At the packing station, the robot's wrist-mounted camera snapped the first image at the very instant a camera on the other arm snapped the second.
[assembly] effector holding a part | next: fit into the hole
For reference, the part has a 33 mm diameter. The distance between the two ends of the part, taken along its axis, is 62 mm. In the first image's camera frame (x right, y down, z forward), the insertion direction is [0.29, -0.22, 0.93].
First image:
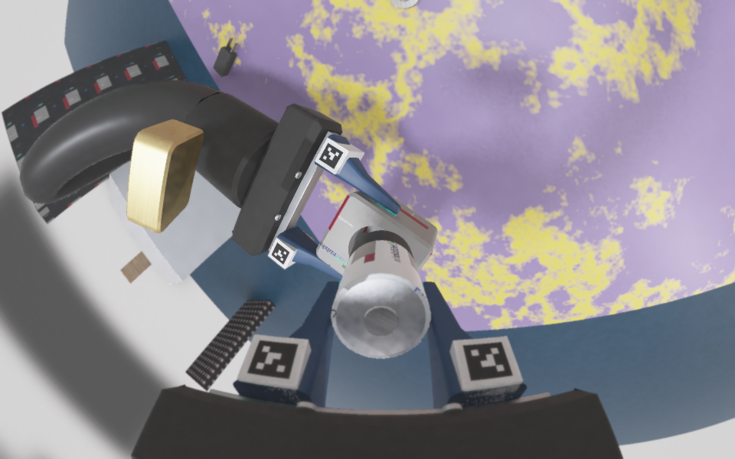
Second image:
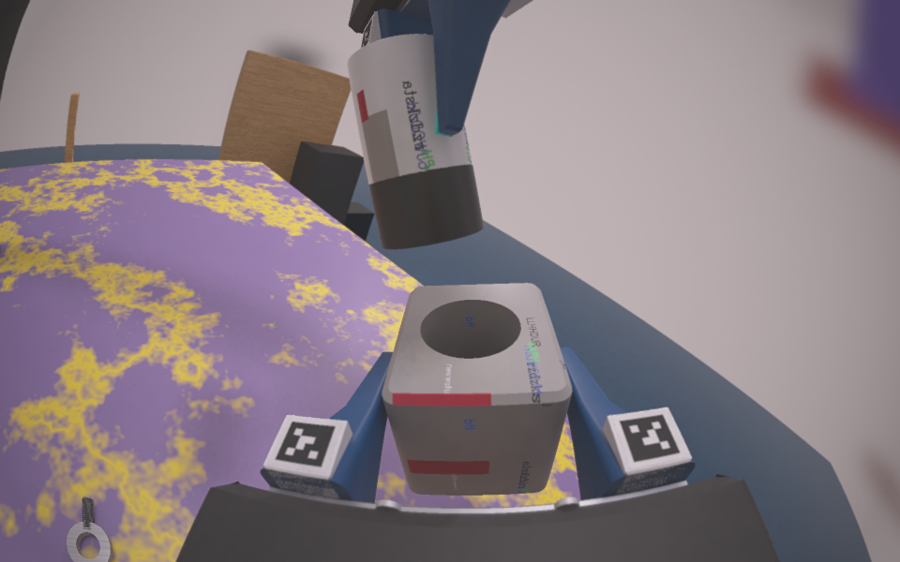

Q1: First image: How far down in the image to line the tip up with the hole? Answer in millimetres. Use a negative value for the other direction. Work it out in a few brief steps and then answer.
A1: Tip at (381, 260), hole at (373, 252)
Gap along the axis ≈ 29.1 mm
Pushed straight in, it lands at (392, 245)
Its miss has a component of 7.9 px up in the image
Scale that way ≈ 1.53 px/mm
Offset = 7.9 / 1.53 = 5.2 mm
Answer: 5.2
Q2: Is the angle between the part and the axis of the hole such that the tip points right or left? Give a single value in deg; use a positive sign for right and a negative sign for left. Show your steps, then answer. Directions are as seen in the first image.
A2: Tip at (381, 260)
50 mm back along its center line: (381, 304)
If it were straight, that would be at (347, 302)
The difference has a component of 32.4 px right
At about 2.64 px/mm, that's 32.4 / 2.64 = 12.3 mm
Its tail end leans asin(12.3 / 50) = 14° that way, so its tip points left
Answer: -14
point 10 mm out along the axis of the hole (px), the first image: (368, 256)
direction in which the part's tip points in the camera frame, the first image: [0.05, -0.22, 0.97]
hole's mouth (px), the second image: (470, 325)
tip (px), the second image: (433, 236)
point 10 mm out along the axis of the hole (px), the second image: (469, 300)
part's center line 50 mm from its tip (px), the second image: (403, 85)
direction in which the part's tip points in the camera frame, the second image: [0.18, 0.95, 0.27]
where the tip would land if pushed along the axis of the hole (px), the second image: (439, 313)
